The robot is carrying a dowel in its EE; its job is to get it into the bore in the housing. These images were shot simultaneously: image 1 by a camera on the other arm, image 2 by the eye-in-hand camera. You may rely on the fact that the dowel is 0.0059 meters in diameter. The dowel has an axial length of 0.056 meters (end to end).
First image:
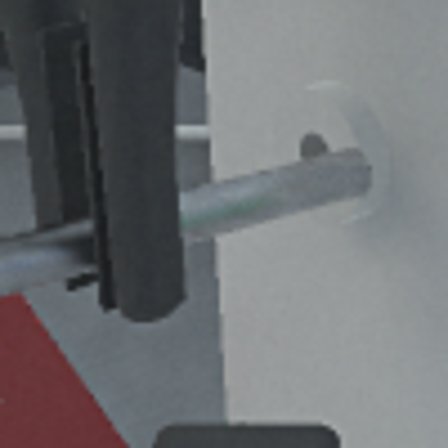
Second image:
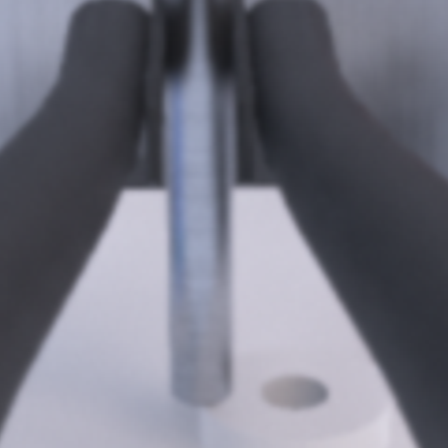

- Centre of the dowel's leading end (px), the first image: (359, 170)
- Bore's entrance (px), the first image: (316, 157)
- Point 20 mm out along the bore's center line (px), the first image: (180, 198)
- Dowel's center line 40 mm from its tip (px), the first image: (59, 250)
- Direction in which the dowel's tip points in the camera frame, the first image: [0.75, -0.21, 0.63]
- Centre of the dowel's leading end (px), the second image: (201, 394)
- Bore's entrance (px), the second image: (294, 392)
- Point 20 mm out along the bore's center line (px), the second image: (295, 194)
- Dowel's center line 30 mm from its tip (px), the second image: (198, 95)
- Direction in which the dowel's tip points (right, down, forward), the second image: [0.03, 0.91, 0.41]
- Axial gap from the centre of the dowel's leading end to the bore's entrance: 0.2 mm
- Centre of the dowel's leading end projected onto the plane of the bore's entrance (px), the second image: (201, 396)
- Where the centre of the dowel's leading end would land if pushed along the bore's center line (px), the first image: (361, 170)

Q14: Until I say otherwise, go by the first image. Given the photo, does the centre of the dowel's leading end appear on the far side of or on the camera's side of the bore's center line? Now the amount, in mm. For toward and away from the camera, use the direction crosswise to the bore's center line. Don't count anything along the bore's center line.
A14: Camera's side, 8.1 mm

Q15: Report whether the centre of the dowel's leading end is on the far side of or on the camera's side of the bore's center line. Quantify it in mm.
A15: Camera's side, 8.1 mm

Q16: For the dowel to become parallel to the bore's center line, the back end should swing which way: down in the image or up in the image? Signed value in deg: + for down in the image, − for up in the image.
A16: 2.0

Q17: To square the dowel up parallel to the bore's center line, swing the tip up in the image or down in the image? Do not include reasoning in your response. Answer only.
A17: Up

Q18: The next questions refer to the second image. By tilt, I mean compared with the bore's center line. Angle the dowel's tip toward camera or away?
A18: toward

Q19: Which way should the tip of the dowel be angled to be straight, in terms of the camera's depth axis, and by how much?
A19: Toward the camera, 2.1°

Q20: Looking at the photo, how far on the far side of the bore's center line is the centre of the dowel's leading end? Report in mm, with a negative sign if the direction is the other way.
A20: -0.9
